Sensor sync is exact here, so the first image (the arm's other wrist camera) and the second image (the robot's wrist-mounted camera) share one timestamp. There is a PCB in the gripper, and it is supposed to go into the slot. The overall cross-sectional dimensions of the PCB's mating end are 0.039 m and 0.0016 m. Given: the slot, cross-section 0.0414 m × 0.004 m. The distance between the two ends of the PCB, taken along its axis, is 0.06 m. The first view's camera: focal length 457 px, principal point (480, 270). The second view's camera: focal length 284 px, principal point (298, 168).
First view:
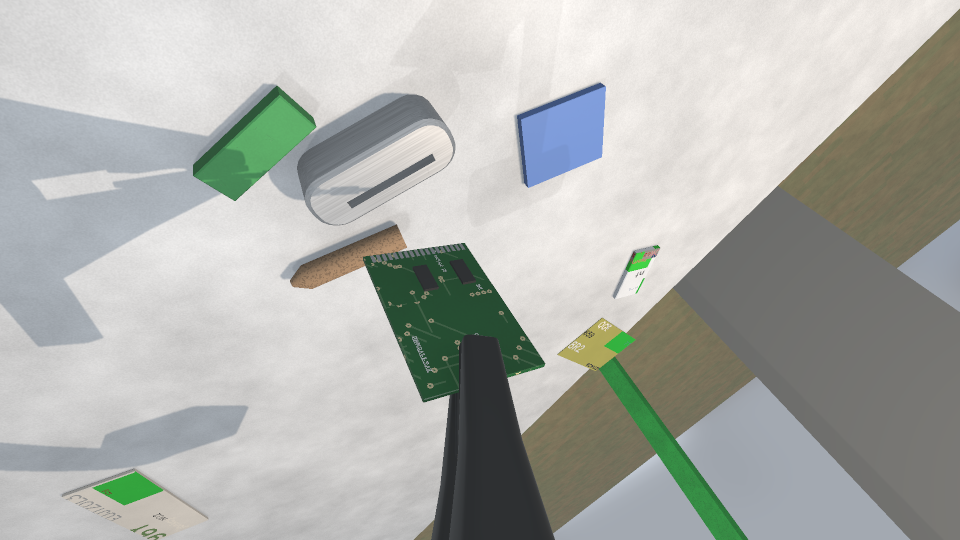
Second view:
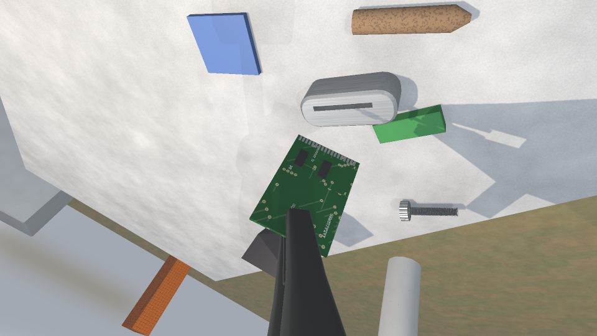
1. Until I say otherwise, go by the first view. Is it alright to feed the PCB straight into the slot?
No. Tilt the PCB's tail end 3 degrees left, pivoting on its tip. Twist it 33 degrees counterclockwise, as seen from its tail end. Move the PCB 0.31 cm right. Then push it straight in.
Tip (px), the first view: (416, 250)
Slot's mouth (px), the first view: (391, 181)
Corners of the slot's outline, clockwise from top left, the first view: (346, 202), (432, 153), (435, 160), (351, 208)
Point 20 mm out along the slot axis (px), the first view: (405, 208)
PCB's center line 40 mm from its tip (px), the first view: (460, 330)
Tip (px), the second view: (328, 149)
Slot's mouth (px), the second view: (341, 107)
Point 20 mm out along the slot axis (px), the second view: (333, 125)
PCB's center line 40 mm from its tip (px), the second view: (303, 203)
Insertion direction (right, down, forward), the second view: [0.34, -0.71, 0.62]
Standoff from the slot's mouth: 4.32 cm
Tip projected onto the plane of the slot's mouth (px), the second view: (346, 106)
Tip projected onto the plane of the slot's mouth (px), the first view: (385, 185)
